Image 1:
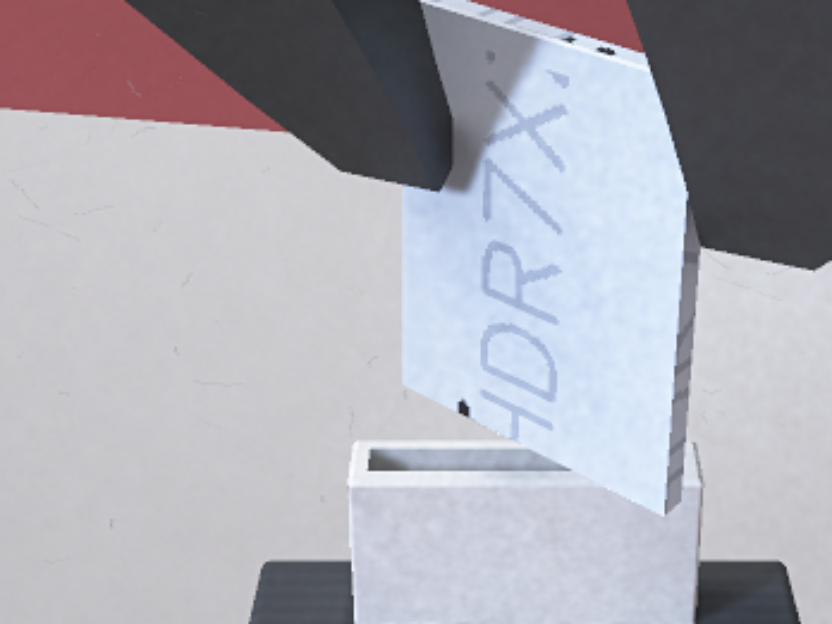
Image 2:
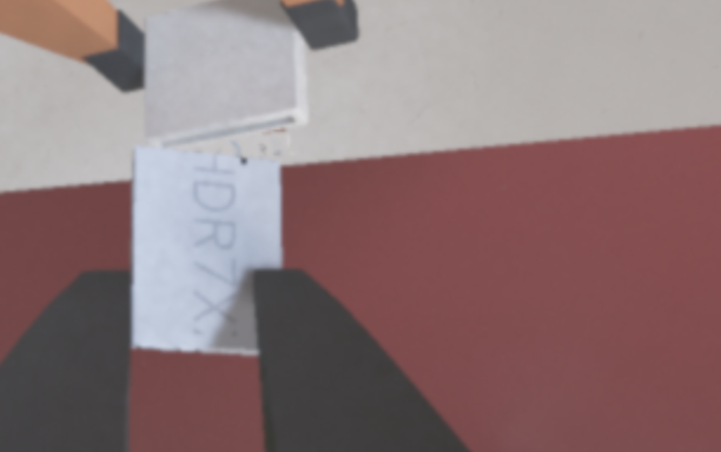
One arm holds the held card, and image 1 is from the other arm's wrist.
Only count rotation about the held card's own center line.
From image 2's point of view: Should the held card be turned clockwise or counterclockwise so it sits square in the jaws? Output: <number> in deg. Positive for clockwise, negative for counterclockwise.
-15
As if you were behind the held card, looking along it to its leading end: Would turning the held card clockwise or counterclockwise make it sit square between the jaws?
counterclockwise
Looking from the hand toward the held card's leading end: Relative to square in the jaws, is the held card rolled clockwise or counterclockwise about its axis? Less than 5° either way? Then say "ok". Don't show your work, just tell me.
clockwise
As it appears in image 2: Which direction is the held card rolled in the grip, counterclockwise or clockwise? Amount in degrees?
clockwise, 15°
